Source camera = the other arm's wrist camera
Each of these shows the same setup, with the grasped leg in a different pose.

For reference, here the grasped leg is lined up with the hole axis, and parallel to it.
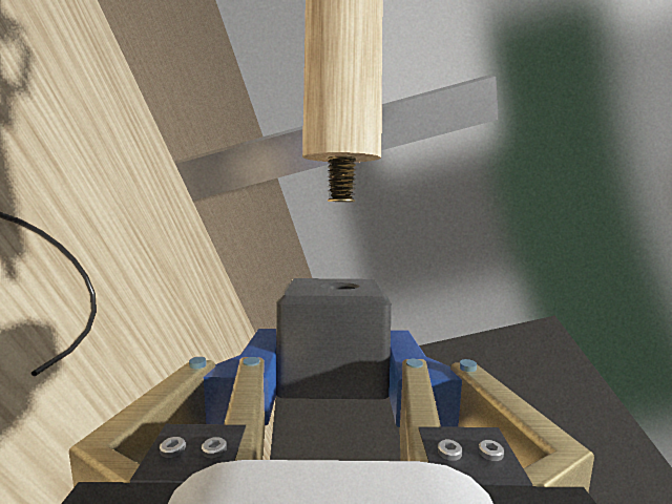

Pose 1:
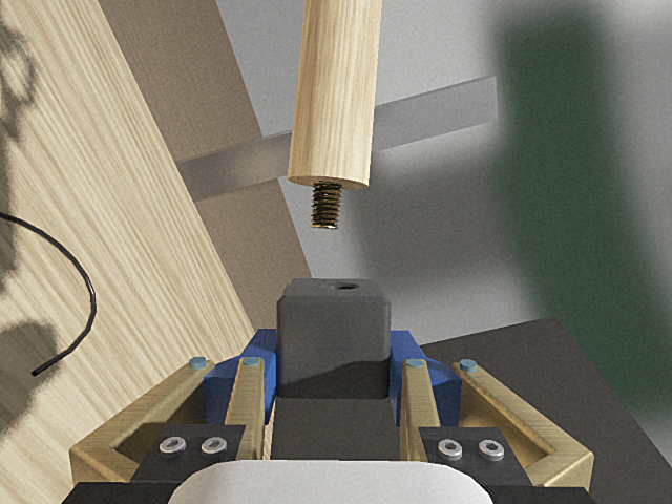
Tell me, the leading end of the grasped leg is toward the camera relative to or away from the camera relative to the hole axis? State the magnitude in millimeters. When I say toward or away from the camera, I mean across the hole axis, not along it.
Toward, 6 mm

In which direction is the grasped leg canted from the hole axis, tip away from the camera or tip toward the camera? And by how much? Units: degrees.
Toward, 5 deg

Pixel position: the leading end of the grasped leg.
(324, 228)

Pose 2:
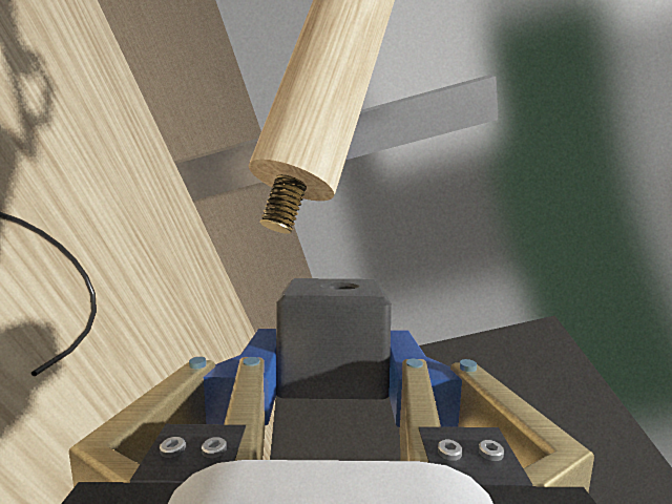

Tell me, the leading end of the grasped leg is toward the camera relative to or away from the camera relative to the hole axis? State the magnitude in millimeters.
Toward, 22 mm

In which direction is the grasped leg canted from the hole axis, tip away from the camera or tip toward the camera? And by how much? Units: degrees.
Toward, 16 deg

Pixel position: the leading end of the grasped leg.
(275, 227)

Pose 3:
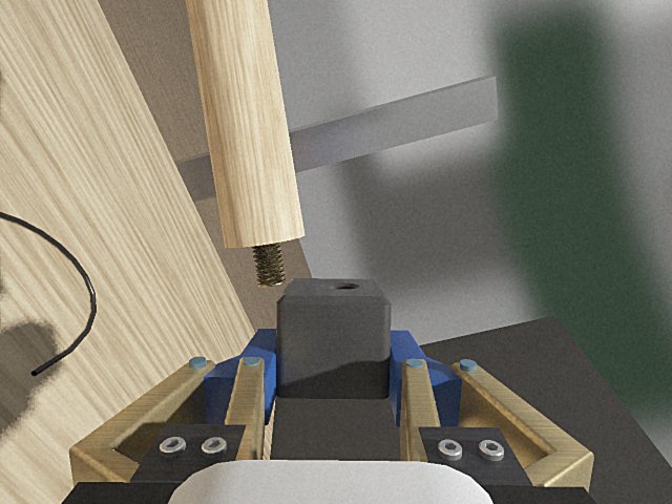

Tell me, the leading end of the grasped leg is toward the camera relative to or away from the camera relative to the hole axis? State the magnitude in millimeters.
Toward, 3 mm

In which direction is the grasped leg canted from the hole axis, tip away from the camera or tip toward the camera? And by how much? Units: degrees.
Away, 2 deg

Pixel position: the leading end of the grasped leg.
(272, 283)

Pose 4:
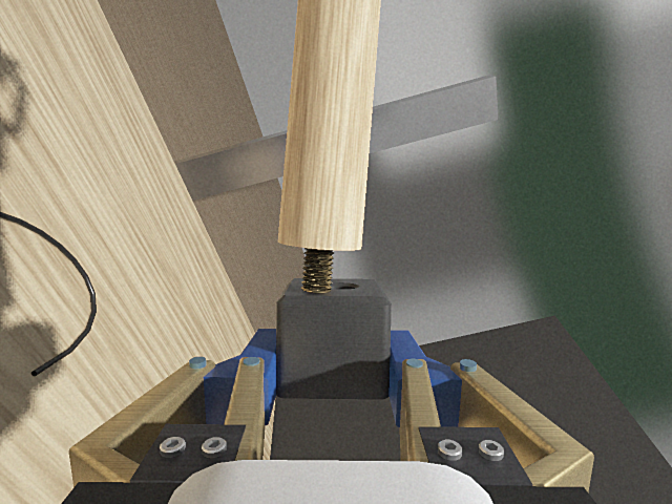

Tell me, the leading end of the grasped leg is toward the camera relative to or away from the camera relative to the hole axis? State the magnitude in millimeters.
Toward, 11 mm

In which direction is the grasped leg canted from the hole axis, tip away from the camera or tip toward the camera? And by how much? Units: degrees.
Away, 1 deg

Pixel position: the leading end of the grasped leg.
(316, 290)

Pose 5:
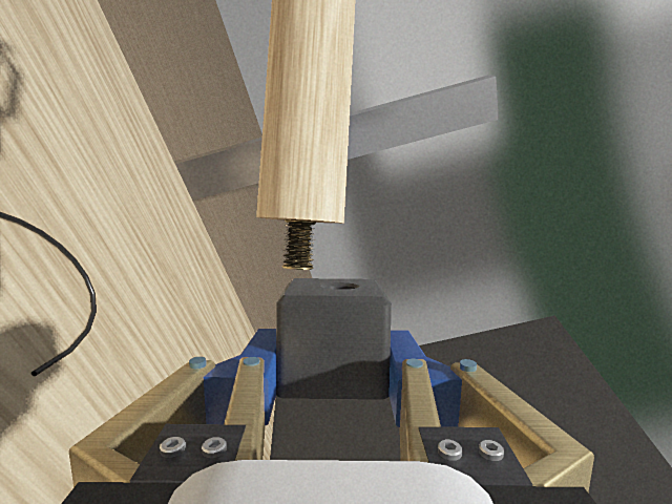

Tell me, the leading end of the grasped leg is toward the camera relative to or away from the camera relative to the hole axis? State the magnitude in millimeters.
Toward, 16 mm

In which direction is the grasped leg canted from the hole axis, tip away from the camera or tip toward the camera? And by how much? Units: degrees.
Toward, 3 deg

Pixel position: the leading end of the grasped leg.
(297, 268)

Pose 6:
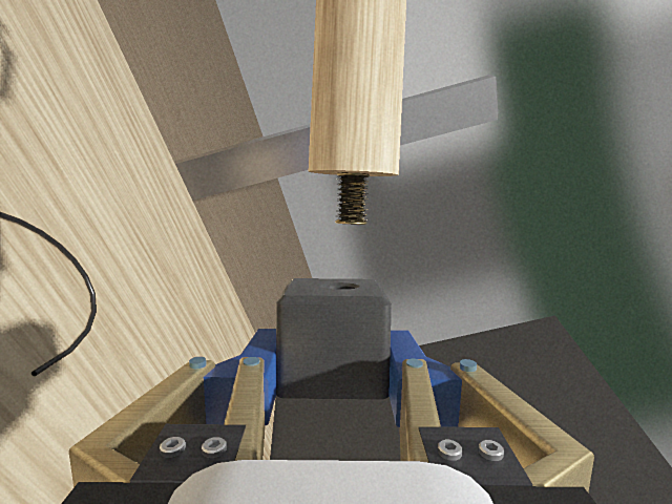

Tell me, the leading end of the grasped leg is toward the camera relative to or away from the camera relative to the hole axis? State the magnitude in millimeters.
Toward, 18 mm

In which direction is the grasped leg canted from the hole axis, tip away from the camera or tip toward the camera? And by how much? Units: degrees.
Away, 2 deg

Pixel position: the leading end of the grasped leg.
(350, 223)

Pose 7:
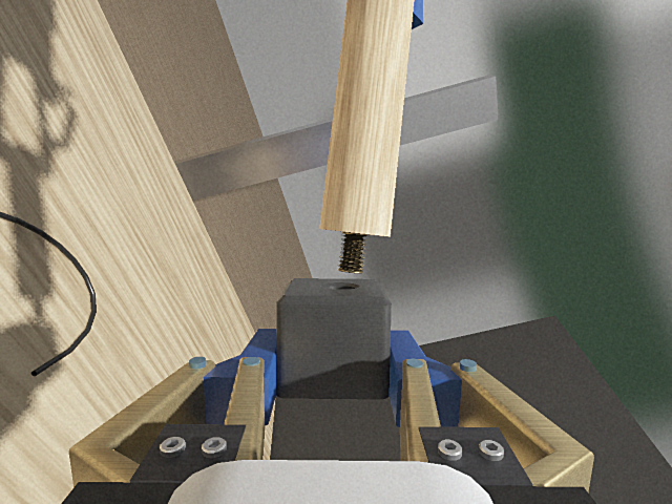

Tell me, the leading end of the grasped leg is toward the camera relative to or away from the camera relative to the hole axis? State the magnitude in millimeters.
Away, 12 mm

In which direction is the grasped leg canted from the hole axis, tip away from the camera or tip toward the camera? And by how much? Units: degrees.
Toward, 3 deg

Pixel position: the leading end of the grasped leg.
(350, 271)
